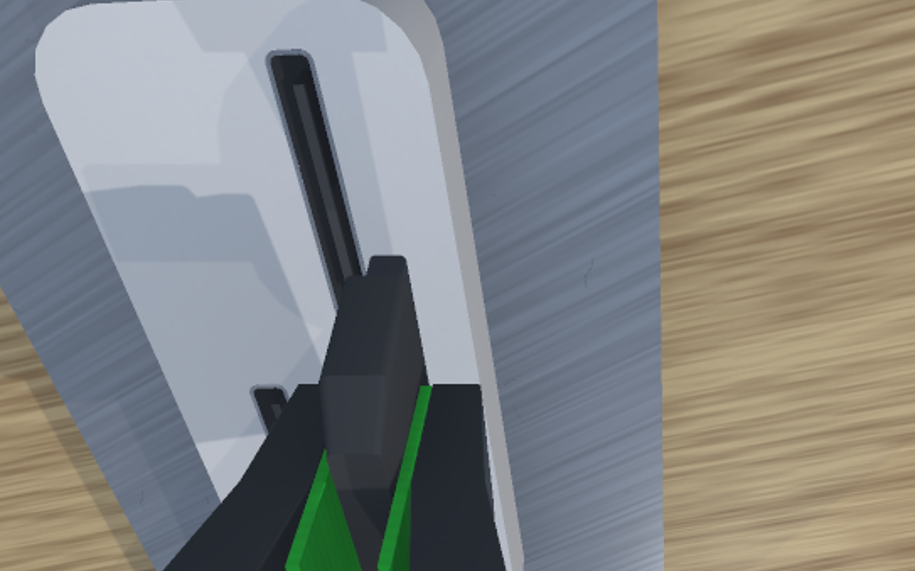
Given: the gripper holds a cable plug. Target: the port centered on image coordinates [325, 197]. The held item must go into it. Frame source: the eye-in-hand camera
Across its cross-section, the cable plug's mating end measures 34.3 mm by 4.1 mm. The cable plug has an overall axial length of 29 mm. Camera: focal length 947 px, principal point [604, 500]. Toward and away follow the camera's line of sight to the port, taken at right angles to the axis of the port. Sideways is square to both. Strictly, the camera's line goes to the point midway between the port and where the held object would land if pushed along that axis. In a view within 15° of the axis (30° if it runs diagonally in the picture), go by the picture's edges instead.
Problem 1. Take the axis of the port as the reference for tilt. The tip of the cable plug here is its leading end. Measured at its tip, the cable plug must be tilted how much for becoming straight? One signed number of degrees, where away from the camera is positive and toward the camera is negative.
+5°
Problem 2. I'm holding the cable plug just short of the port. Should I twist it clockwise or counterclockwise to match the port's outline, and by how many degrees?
Counterclockwise, 3 degrees.
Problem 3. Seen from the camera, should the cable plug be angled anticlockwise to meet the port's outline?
Yes
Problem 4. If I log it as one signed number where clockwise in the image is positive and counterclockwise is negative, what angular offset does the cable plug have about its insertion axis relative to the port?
3°
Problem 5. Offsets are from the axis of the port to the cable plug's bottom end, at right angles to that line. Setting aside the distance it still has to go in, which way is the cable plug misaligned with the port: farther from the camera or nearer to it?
Farther
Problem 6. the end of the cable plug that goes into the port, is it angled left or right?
left
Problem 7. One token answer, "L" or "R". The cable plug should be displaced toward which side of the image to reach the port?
L
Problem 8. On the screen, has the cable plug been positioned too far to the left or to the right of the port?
It has been positioned too far to the right.
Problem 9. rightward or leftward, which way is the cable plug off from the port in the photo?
rightward
